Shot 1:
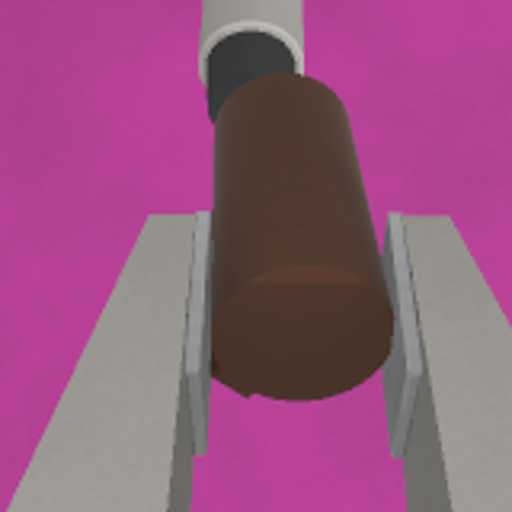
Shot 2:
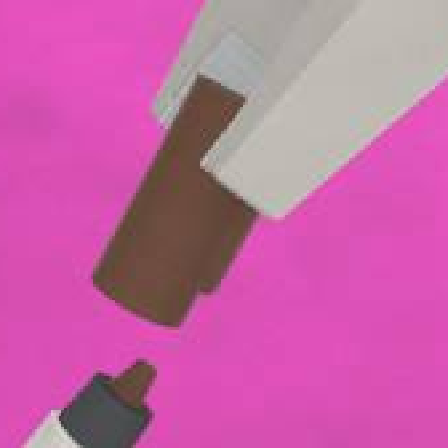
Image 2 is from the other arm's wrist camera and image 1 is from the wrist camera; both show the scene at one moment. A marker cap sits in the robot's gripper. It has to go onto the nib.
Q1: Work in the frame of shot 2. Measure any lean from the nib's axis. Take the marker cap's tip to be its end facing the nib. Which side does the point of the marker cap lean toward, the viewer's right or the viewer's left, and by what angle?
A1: The viewer's right, 9.3°
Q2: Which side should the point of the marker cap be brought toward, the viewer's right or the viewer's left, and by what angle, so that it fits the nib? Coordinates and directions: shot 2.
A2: The viewer's left, 9.3°
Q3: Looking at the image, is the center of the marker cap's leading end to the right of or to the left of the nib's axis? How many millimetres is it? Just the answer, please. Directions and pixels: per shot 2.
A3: 9.6 mm left
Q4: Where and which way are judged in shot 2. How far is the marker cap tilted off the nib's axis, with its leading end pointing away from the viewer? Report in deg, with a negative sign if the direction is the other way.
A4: +3.2
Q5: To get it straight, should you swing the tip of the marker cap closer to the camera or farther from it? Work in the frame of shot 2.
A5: closer
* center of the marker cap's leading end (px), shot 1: [281, 133]
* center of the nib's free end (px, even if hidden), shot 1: [249, 138]
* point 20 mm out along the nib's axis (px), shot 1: [246, 228]
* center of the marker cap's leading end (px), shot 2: [136, 301]
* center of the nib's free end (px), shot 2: [148, 366]
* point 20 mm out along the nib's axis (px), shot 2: [212, 286]
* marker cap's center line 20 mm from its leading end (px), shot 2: [185, 210]
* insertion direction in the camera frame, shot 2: [-0.62, 0.76, 0.17]
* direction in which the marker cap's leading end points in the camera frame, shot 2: [-0.48, 0.84, 0.23]
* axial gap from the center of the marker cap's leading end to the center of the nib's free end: 8.5 mm
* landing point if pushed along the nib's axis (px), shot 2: [109, 335]
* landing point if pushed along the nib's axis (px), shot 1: [281, 97]
